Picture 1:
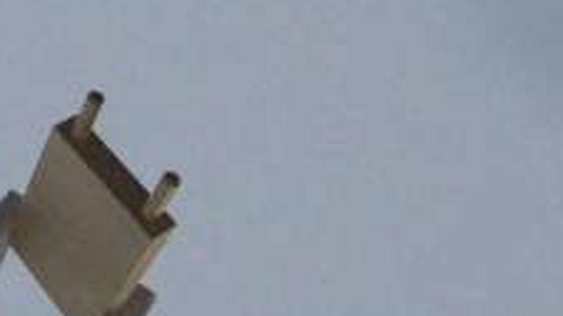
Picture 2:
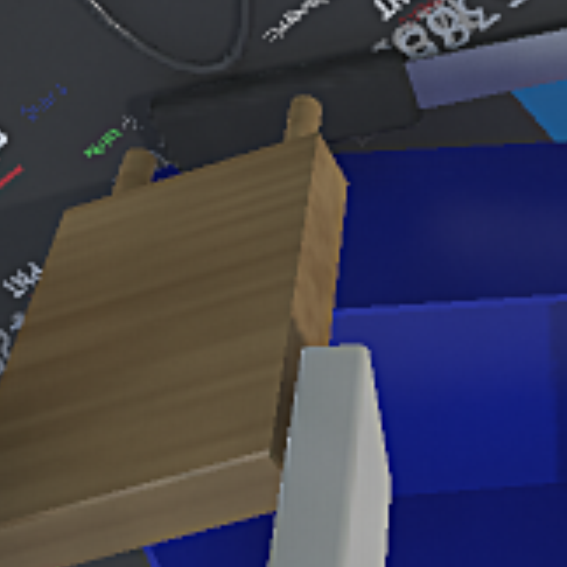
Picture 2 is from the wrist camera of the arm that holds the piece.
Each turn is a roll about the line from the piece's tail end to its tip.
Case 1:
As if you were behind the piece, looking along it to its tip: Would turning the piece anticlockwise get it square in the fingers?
no
